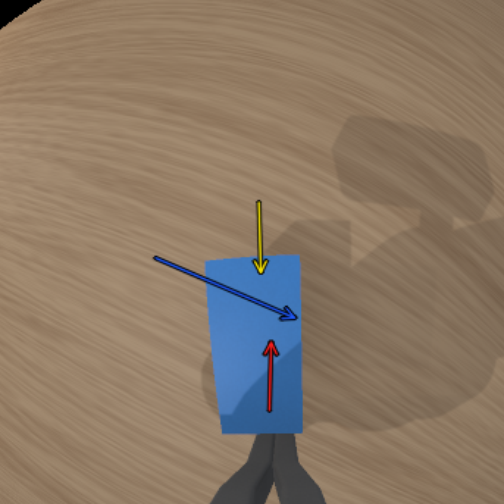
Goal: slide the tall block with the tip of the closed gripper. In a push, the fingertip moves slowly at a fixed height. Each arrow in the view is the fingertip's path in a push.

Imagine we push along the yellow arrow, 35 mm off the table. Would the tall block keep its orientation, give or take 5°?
Yes
